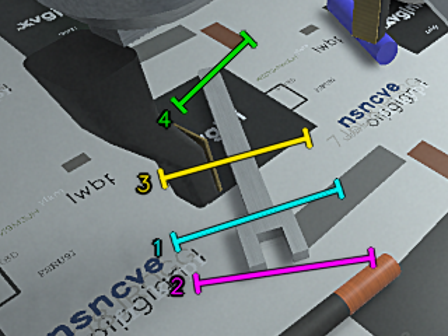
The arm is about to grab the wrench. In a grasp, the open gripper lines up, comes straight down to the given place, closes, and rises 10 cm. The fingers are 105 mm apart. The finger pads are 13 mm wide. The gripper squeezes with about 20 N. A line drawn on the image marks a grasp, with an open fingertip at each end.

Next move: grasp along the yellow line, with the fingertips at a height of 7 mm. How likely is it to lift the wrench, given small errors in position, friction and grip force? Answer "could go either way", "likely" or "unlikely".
likely
